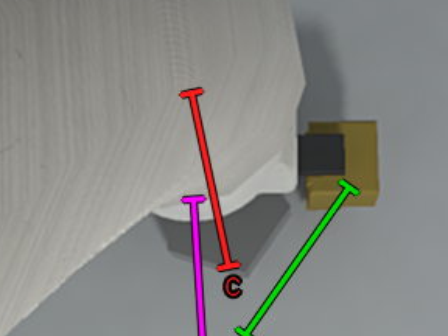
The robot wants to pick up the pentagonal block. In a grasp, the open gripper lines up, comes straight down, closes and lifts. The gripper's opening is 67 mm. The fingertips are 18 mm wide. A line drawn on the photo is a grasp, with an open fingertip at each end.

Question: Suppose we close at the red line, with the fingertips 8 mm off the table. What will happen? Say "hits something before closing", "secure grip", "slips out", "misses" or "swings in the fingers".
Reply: hits something before closing
